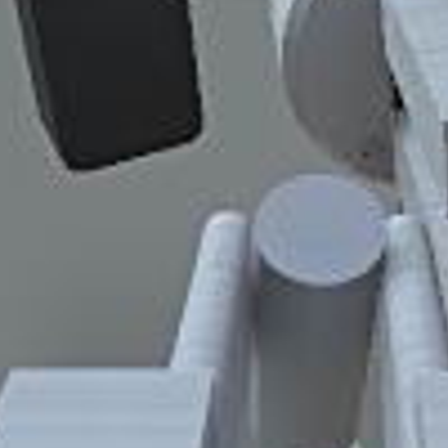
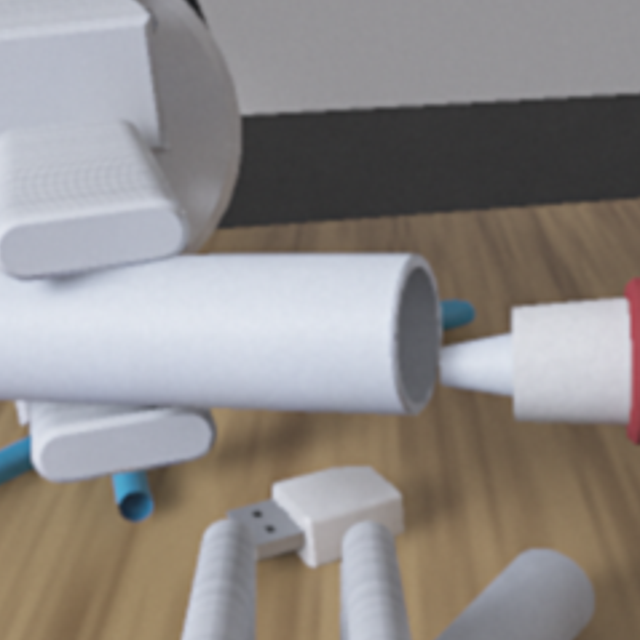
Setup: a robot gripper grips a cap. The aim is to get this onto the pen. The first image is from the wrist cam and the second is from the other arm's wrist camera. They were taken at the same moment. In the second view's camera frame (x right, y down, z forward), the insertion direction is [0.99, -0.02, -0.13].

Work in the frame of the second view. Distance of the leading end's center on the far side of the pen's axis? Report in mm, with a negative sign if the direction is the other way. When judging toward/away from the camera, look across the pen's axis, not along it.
-1.0

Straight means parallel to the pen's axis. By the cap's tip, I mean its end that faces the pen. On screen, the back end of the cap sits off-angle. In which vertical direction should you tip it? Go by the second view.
Down

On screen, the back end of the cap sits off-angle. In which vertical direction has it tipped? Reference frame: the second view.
Up

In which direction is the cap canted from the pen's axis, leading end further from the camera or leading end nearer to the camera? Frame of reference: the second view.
nearer

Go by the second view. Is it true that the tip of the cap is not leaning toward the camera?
No
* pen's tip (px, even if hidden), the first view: (328, 429)
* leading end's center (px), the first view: (306, 421)
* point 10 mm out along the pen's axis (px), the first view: (329, 380)
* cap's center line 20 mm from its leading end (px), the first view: (312, 346)
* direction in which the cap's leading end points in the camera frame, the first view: [-0.09, 0.63, 0.77]
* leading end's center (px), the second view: (419, 335)
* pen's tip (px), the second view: (441, 366)
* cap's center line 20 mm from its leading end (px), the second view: (210, 332)
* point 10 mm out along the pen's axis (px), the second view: (328, 369)
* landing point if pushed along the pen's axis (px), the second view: (439, 334)
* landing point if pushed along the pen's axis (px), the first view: (306, 430)

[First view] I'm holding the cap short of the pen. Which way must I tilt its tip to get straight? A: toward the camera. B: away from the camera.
A

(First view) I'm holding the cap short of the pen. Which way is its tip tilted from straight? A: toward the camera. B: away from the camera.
B
